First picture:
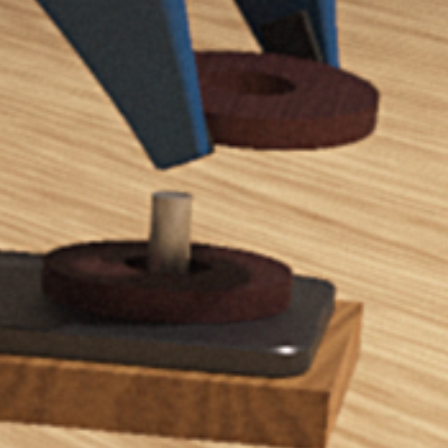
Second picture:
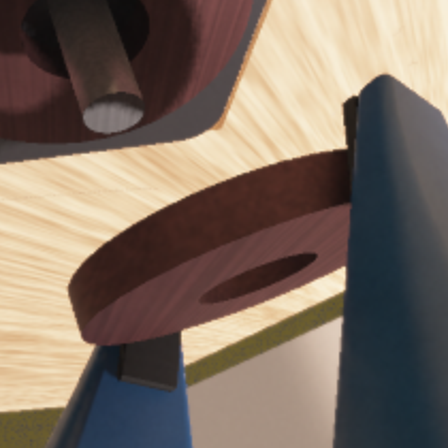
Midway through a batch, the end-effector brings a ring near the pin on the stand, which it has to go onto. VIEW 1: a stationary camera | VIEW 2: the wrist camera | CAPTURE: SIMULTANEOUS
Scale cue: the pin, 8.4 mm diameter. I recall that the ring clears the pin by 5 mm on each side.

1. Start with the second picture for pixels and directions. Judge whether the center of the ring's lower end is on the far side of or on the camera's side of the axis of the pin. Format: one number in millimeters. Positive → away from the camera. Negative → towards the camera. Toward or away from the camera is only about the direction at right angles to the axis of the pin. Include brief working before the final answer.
The second picture: leading end at (242, 239), pin at (114, 113)
The first picture: leading end at (246, 114), pin at (172, 194)
Let g be the gap along the axis, d the offset away from the second picture's camera, and s the offset to the right in the second picture
s ≈ 10.6 mm
In the second picture it looks 22.1 mm out along the axis: 0.8 g + 0.6 d - 0.05 s = 22.1
In the first picture it looks 16.4 mm out along the axis: 0.98 g - 0.18 d + 0.05 s = 16.4
Solving: g = 18.6 mm, d = 13.0 mm
Answer: 13.0
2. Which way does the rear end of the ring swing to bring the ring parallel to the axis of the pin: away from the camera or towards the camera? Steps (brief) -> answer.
Leading end at (242, 239)
10 mm back along its center line: (267, 302)
If it were straight, that would be at (267, 300)
The difference has a component of 2.0 px away from the camera
At about 1.77 px/mm, that's 2.0 / 1.77 = 1.1 mm
Its rear end leans asin(1.1 / 10) = 6° that way, so its leading end points towards the camera
Answer: towards
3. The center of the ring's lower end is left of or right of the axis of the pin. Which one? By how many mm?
right, 10.6 mm
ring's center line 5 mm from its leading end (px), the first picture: (249, 90)
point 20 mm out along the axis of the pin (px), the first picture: (178, 95)
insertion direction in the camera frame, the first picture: [-0.04, 0.96, 0.29]
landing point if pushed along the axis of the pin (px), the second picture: (201, 138)
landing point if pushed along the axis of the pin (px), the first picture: (239, 207)
